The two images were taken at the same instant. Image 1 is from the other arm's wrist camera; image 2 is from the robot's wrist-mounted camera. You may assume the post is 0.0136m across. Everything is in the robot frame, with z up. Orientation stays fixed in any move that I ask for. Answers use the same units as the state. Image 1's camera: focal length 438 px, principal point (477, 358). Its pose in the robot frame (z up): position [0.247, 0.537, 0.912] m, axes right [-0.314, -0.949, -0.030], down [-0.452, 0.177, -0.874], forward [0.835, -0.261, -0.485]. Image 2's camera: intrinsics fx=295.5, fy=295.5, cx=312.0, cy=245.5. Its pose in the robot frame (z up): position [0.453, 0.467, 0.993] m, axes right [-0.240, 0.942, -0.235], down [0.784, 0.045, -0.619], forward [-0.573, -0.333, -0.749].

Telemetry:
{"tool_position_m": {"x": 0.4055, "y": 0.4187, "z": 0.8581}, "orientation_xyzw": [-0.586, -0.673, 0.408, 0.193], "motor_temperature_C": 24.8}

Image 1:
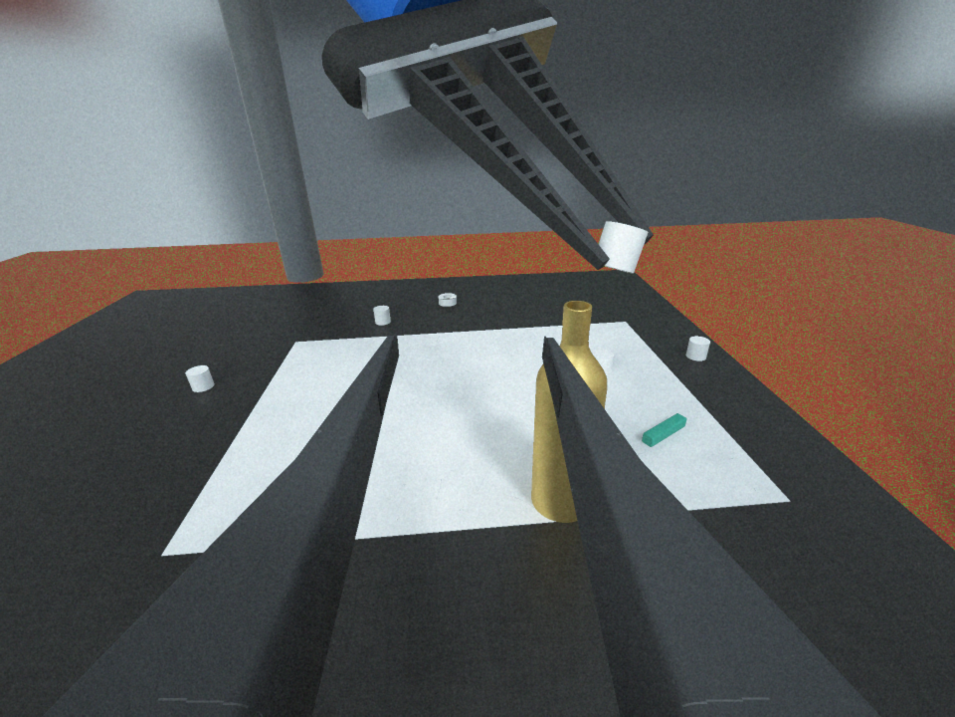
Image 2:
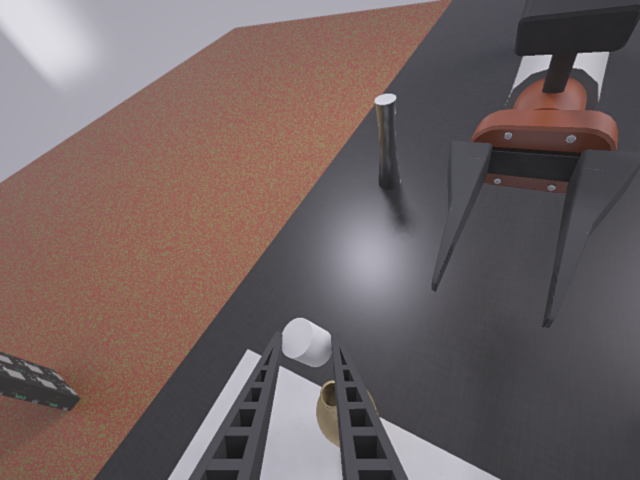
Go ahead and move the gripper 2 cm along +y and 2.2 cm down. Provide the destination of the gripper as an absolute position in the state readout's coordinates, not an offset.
{"x": 0.4055, "y": 0.4387, "z": 0.8361}

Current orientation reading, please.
[-0.586, -0.673, 0.408, 0.193]
